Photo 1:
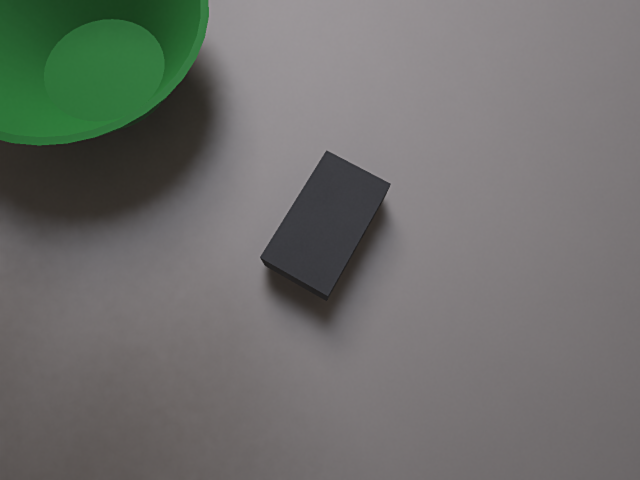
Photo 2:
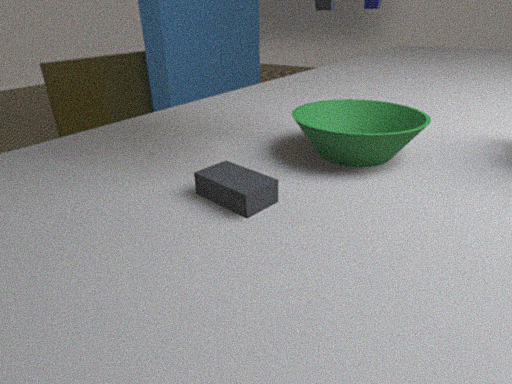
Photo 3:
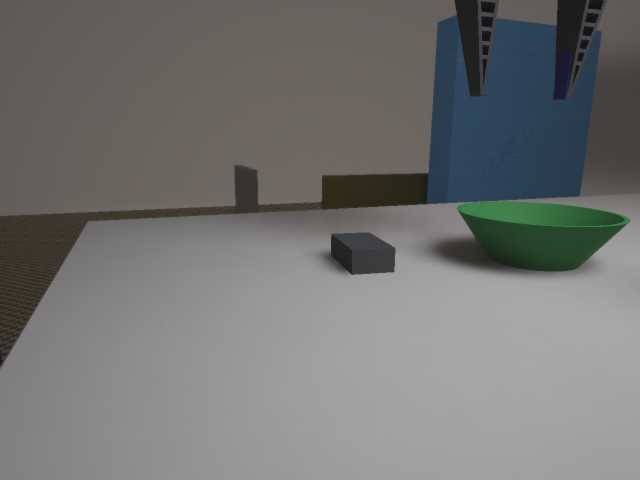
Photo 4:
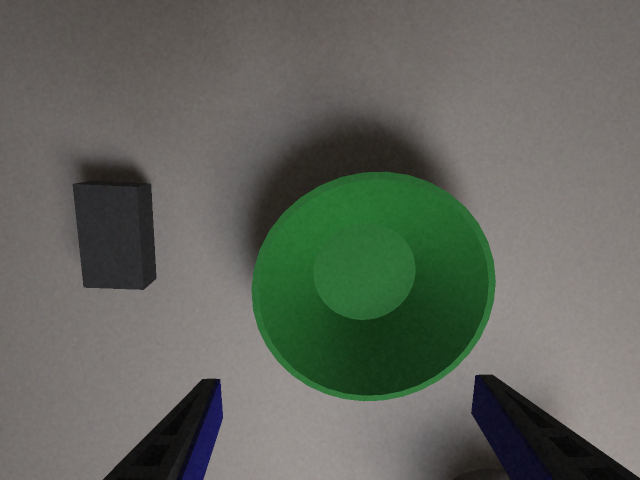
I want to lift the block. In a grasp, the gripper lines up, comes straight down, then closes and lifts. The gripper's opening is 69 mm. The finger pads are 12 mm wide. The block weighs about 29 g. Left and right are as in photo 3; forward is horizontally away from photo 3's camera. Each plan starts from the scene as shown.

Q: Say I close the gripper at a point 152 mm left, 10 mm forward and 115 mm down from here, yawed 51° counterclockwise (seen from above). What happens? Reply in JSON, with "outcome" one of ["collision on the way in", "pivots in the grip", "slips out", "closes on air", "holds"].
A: {"outcome": "closes on air"}

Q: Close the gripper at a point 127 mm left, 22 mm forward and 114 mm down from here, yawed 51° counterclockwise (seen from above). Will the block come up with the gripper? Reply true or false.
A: false

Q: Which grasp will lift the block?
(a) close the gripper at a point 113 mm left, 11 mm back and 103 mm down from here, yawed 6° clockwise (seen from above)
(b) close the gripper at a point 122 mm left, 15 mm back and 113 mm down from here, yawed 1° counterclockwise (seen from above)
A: (b)

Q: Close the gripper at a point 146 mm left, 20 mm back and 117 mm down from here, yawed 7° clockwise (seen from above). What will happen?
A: A finger hits the block on the way in.

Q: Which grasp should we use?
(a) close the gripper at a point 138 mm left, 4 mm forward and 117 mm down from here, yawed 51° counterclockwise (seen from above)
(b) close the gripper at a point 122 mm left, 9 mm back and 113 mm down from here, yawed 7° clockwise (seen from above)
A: (b)
